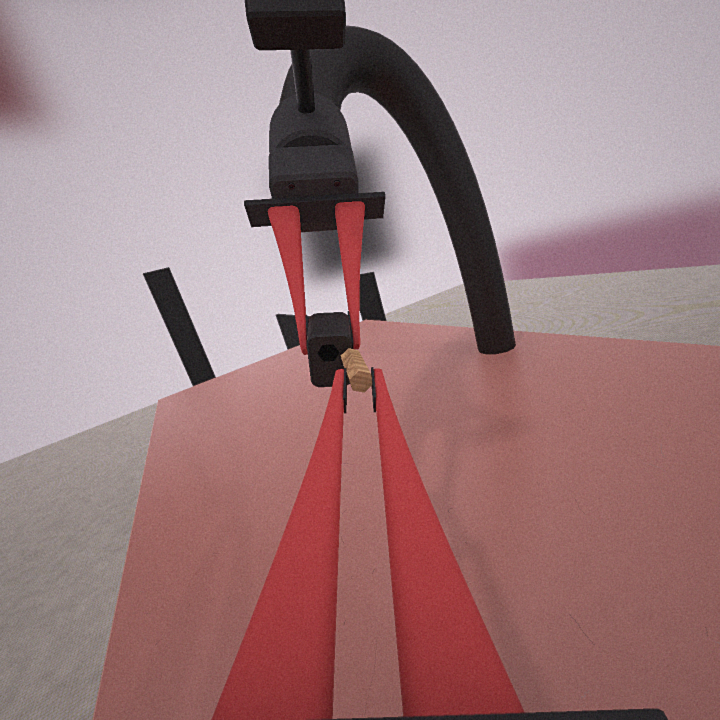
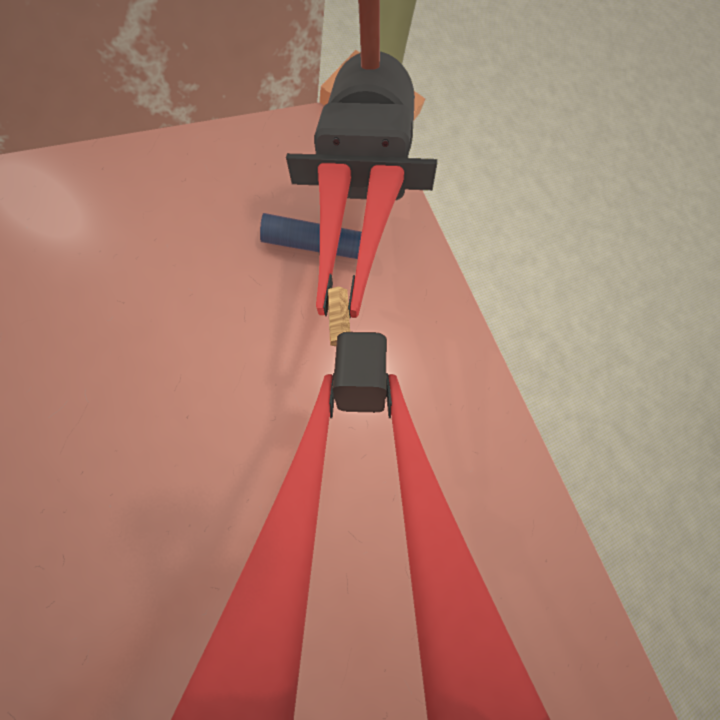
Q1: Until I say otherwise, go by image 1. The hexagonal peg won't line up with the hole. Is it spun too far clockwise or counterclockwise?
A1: It's spun 19.0° too far clockwise.
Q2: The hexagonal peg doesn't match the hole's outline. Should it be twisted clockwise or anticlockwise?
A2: anticlockwise
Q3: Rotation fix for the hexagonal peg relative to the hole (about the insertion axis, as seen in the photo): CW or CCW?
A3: CCW
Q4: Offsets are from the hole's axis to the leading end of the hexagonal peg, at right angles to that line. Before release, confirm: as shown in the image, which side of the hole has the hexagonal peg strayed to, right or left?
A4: Right
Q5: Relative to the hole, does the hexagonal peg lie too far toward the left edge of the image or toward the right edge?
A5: It lies too far toward the right edge.
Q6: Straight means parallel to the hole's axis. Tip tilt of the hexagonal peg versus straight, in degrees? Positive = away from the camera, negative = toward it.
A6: +9.2°
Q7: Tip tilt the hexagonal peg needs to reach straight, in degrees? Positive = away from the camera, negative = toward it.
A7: -9.2°
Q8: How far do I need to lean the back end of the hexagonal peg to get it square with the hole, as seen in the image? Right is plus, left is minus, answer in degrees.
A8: -6.4°
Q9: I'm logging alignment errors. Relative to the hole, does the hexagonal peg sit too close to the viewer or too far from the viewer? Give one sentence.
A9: It sits too far from the viewer.
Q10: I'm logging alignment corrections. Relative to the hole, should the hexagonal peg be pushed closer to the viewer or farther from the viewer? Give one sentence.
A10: It should be pushed closer to the viewer.
